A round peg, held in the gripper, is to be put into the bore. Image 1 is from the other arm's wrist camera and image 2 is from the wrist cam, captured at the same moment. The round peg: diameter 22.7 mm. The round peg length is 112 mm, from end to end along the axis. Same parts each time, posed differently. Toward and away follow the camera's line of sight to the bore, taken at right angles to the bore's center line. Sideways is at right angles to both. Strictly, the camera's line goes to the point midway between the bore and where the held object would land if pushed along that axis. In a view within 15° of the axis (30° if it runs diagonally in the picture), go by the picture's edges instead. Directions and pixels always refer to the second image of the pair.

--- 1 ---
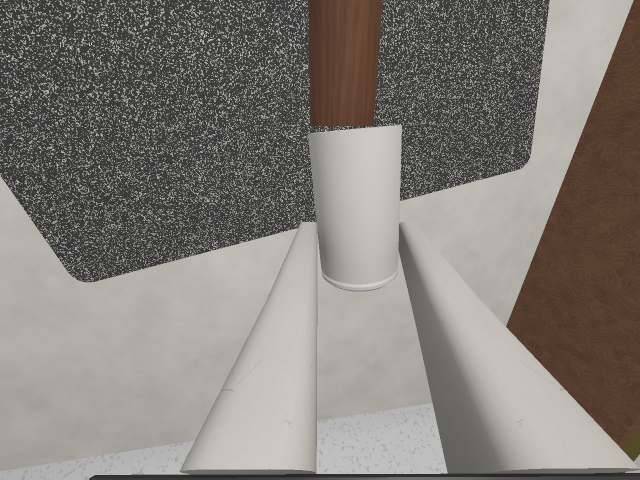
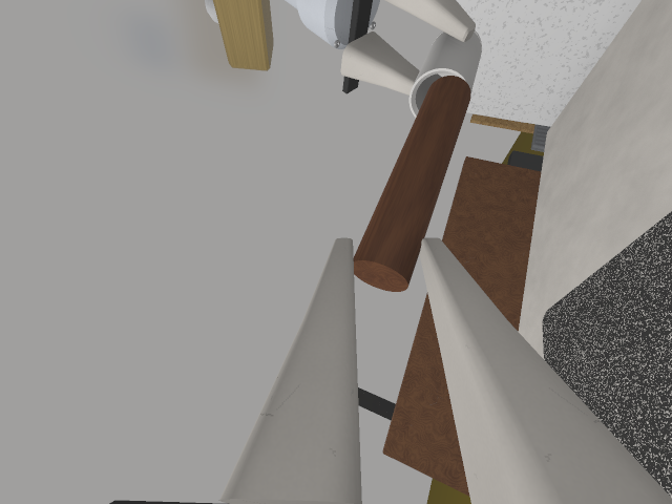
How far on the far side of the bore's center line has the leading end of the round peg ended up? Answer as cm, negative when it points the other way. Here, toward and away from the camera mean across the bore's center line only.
-0.33

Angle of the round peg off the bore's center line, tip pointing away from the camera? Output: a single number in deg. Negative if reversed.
-5
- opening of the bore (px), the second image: [438, 100]

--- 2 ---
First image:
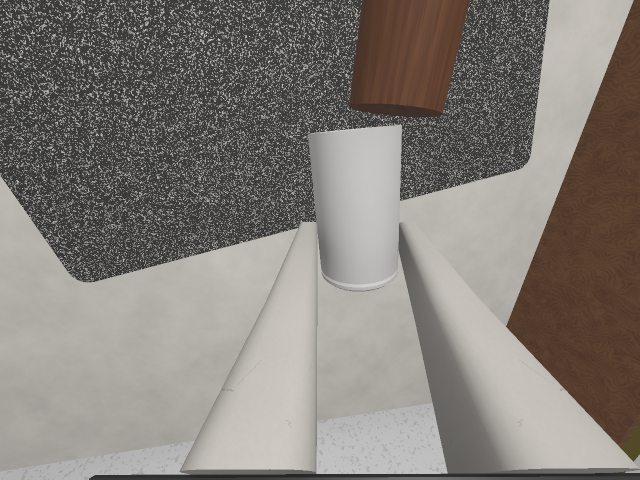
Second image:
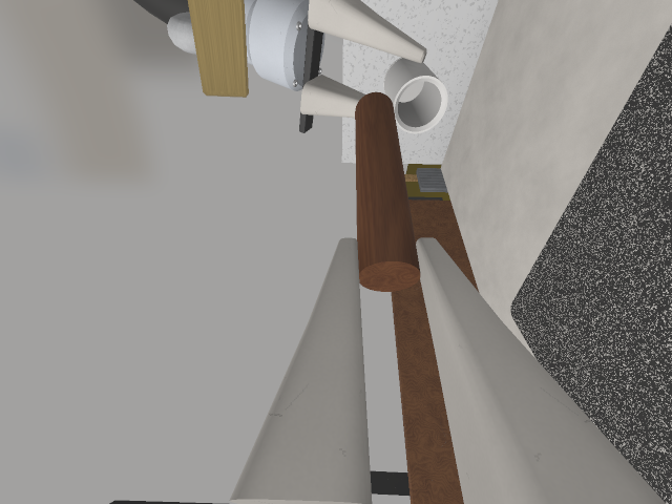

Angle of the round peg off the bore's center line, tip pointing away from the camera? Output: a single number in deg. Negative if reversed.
-9
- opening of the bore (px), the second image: [419, 106]

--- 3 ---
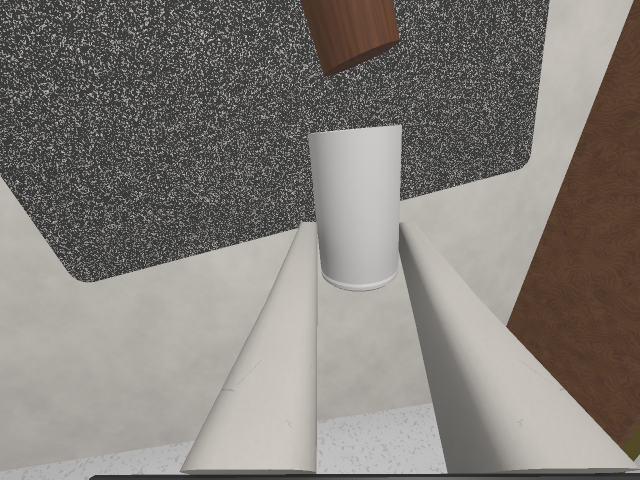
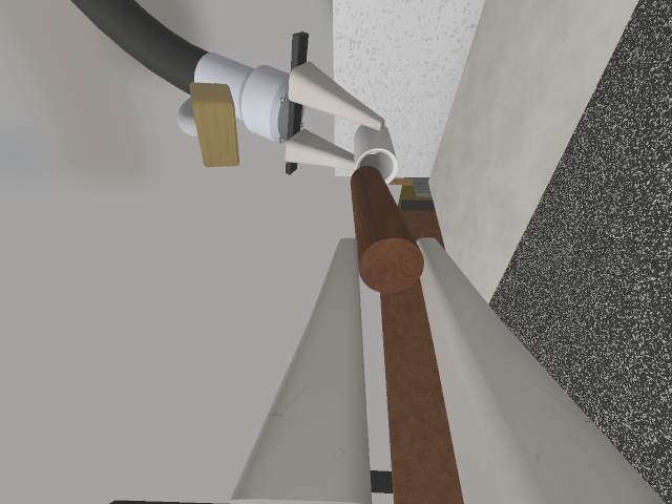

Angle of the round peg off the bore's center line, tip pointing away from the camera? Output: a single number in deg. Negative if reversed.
15
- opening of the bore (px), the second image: [376, 169]
